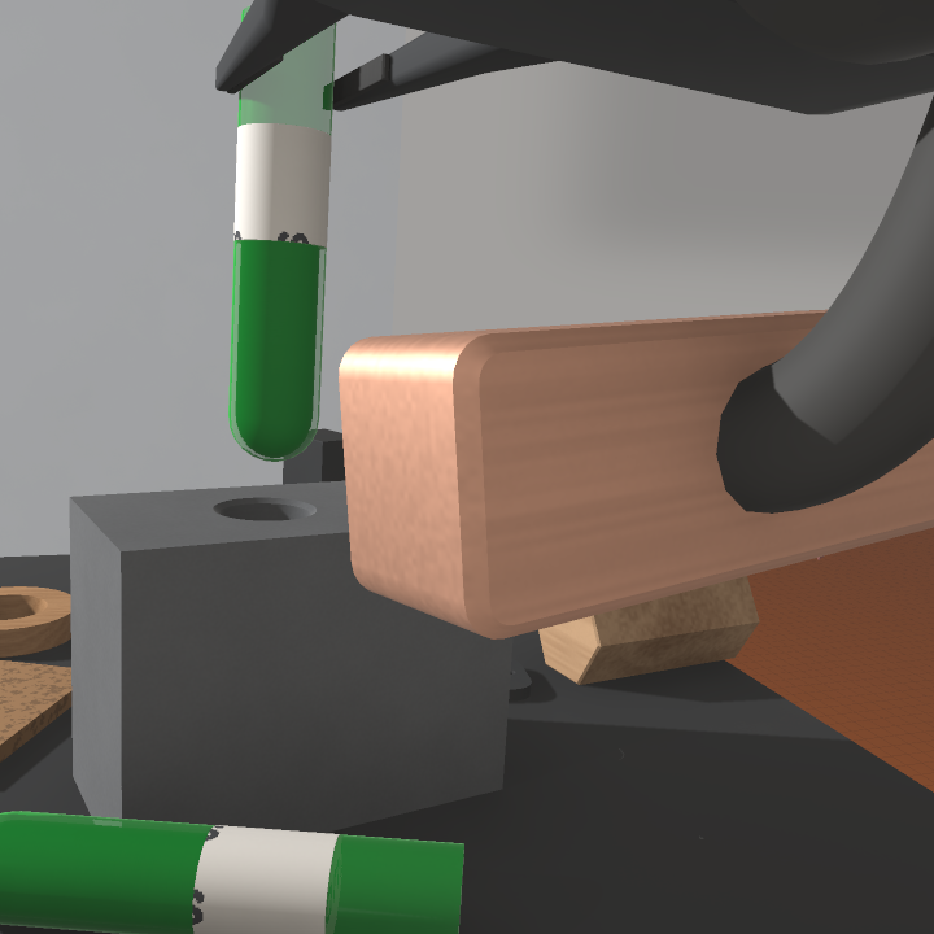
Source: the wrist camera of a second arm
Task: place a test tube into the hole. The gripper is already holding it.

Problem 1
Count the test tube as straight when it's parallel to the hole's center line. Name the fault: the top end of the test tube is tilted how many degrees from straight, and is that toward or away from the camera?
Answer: 4 degrees away from the camera
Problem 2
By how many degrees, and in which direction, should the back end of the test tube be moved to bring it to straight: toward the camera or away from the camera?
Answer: 4°, toward the camera
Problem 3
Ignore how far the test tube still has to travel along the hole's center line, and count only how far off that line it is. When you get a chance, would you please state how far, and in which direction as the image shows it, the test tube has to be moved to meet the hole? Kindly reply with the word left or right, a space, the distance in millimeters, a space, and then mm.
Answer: left 1.3 mm
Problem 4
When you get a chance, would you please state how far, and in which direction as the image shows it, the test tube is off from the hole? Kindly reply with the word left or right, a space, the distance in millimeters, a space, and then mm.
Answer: right 1.3 mm
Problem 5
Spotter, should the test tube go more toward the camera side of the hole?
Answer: No
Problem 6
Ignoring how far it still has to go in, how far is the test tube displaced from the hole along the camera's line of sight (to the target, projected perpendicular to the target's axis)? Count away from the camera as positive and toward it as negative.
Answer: -3.4 mm
